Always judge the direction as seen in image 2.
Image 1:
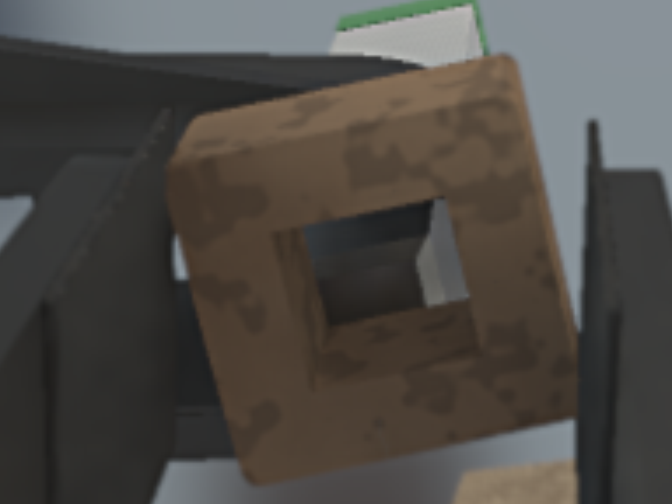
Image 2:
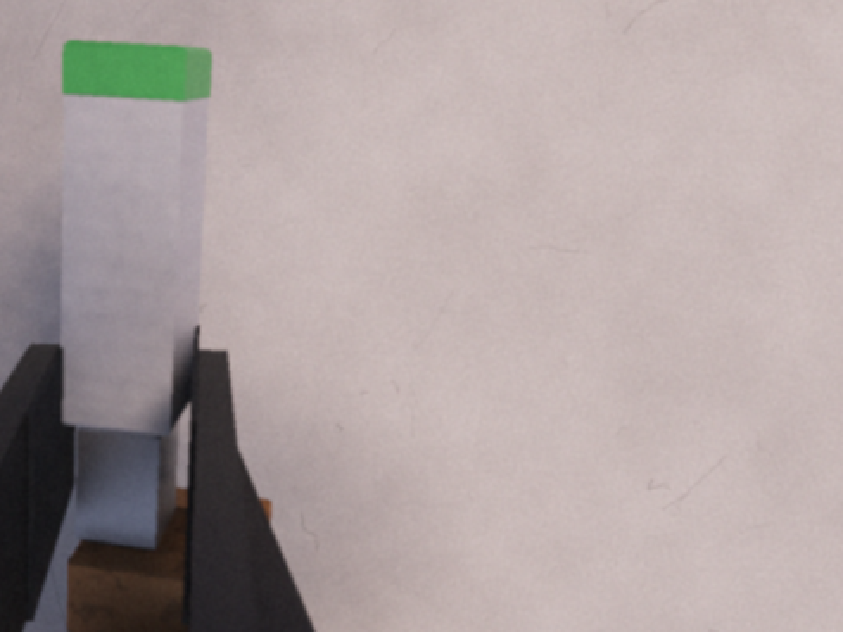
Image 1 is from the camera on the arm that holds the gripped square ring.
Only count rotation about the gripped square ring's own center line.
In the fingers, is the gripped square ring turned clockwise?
yes
